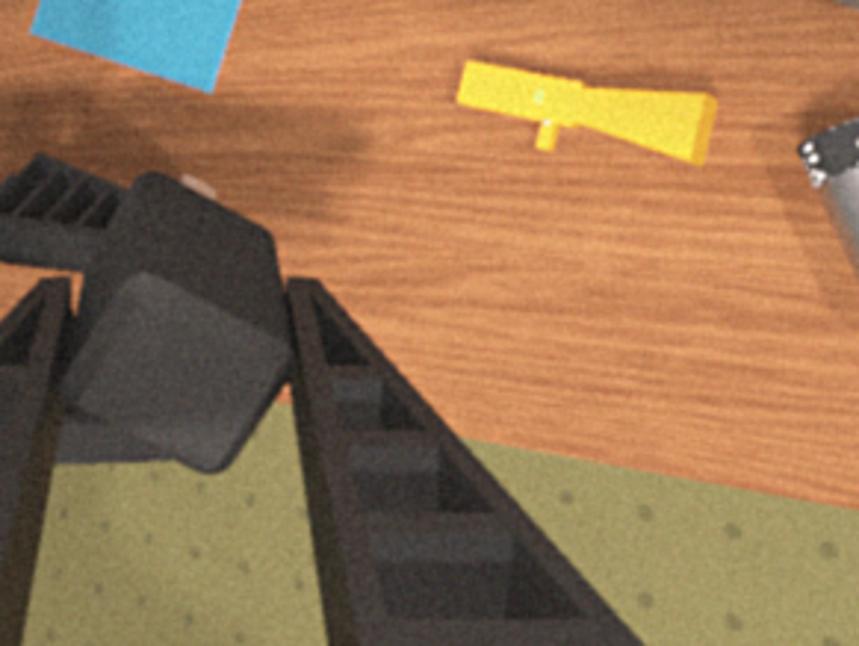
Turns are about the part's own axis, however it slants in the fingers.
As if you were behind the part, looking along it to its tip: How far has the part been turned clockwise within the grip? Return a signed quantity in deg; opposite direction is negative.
30

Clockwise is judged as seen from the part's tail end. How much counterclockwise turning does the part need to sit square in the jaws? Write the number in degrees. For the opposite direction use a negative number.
30

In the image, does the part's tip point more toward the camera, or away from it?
Away
